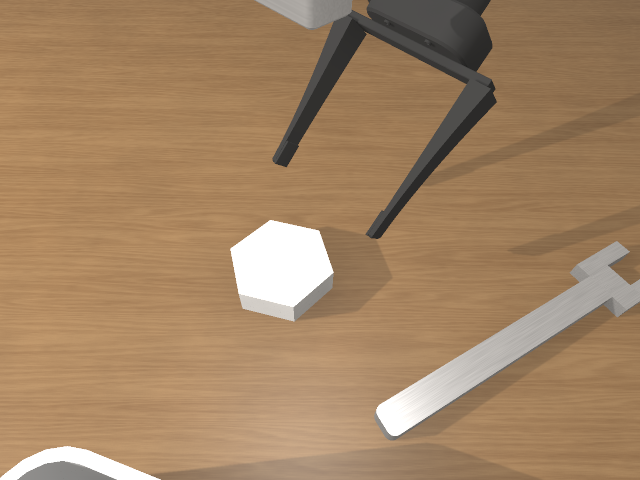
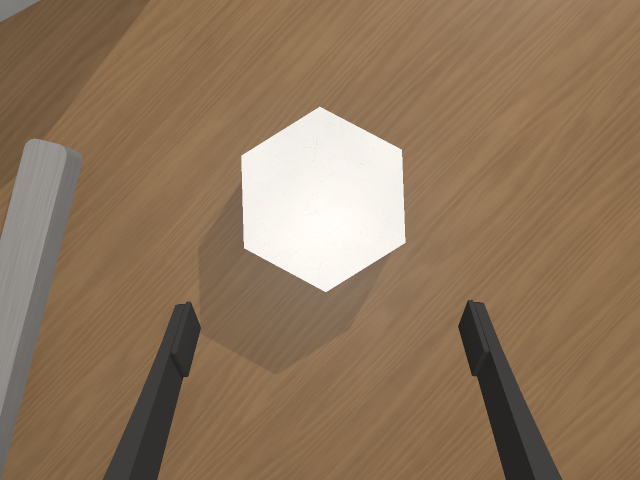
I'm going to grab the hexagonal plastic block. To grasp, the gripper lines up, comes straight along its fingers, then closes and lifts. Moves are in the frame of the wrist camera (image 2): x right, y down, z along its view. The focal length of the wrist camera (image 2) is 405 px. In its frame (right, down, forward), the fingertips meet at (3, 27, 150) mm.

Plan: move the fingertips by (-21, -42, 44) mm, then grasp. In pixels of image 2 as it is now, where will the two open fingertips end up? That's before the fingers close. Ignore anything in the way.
(180, 210) and (384, 208)

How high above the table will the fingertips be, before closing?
17 mm

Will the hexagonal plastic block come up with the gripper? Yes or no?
No

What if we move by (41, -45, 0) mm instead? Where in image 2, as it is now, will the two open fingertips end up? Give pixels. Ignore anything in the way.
(307, 194) and (574, 191)

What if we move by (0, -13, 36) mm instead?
(220, 271) and (434, 269)

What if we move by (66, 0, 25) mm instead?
(365, 304) and (595, 302)

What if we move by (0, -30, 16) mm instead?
(208, 234) and (448, 232)

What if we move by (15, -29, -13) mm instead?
(228, 237) and (519, 234)

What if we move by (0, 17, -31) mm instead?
(164, 392) and (499, 391)

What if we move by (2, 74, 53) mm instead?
(233, 441) and (429, 441)
